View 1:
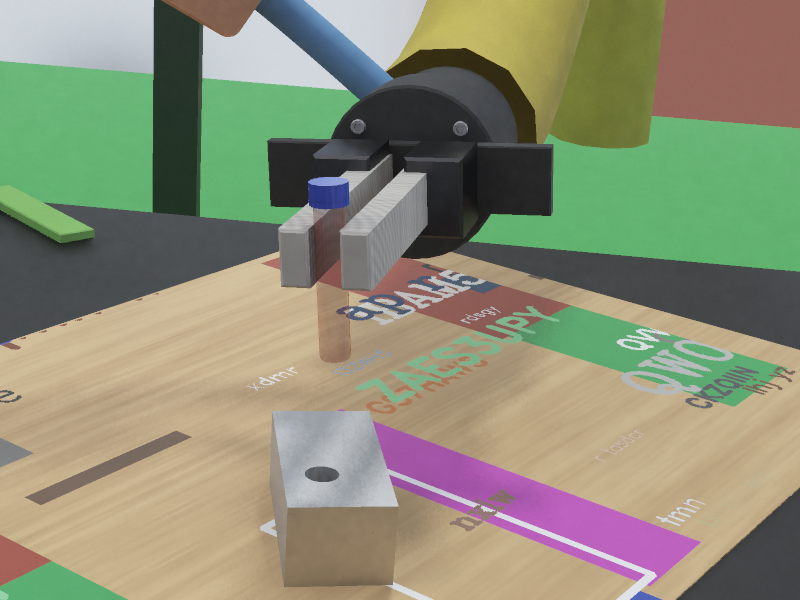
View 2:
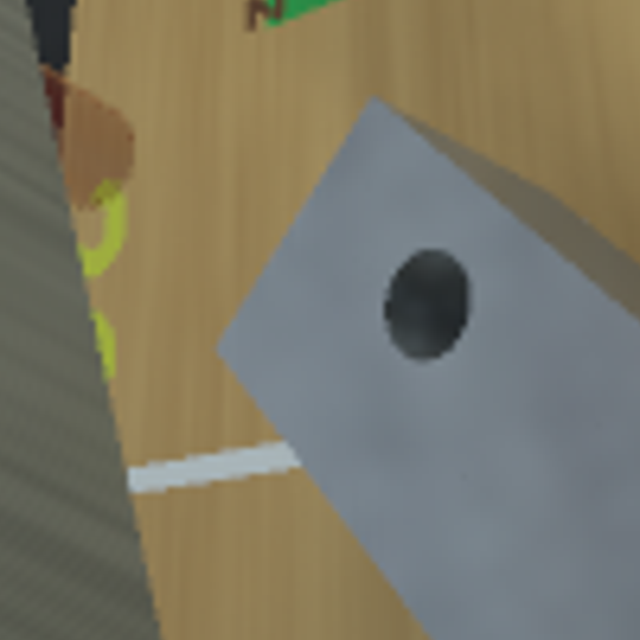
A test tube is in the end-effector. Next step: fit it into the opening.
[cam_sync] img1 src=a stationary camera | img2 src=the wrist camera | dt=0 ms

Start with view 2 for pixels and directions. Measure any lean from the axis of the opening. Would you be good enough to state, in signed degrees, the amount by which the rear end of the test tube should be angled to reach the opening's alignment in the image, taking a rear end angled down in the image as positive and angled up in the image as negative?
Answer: +4°
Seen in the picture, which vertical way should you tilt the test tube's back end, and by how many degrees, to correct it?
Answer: Down, 4°
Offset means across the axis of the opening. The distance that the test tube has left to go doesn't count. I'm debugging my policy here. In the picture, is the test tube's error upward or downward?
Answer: Downward
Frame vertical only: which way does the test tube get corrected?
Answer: Toward the top
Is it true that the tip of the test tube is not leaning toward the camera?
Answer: Yes
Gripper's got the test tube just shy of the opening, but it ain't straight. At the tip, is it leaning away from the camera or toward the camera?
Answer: Away
